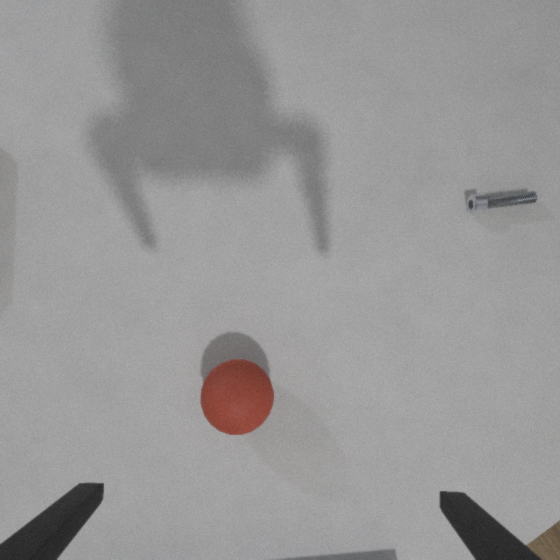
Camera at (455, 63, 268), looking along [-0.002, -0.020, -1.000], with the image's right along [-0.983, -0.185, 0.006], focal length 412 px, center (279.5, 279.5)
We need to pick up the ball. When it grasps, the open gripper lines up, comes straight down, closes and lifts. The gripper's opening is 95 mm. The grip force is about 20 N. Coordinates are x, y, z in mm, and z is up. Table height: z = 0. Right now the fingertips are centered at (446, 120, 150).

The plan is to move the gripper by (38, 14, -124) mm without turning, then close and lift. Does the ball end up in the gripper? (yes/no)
yes

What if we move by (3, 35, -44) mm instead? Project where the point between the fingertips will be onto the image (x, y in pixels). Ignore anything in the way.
(248, 526)

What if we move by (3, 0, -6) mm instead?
(263, 483)
